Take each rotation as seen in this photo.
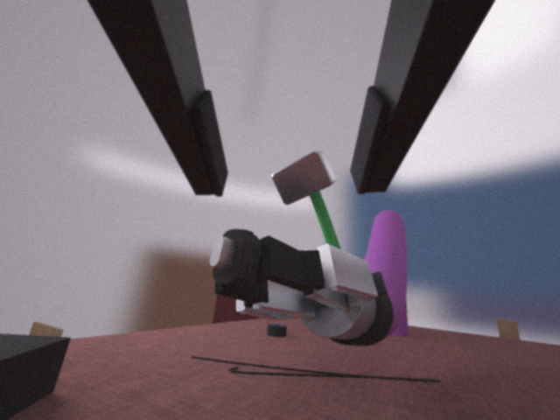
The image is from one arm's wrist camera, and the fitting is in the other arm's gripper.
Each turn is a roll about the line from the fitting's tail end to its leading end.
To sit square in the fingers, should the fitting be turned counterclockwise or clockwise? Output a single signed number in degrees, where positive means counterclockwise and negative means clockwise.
17
